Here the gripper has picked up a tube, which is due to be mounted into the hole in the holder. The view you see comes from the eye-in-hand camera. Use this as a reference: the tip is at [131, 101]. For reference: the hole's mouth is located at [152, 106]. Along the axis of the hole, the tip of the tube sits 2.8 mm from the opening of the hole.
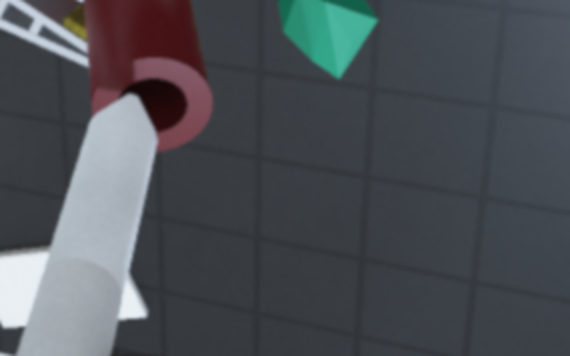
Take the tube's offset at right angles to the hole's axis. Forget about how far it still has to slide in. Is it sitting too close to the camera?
Yes
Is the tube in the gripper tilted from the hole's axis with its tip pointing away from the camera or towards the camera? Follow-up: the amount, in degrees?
7.1° away
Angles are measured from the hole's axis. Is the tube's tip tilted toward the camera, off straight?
No.
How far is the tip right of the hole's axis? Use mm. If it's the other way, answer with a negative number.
-3.7
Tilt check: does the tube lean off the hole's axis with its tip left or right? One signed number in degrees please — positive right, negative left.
+12.5
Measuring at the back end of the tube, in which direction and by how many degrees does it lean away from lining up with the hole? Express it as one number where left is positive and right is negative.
+12.5°
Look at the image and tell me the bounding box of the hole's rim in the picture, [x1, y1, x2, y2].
[116, 78, 187, 133]
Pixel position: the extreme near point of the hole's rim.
[148, 78]
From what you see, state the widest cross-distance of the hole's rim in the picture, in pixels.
71
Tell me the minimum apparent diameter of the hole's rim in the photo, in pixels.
55
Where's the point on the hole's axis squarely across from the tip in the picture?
[153, 115]
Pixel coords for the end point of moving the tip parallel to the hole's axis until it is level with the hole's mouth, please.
[130, 91]
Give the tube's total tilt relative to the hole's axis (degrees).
14.4
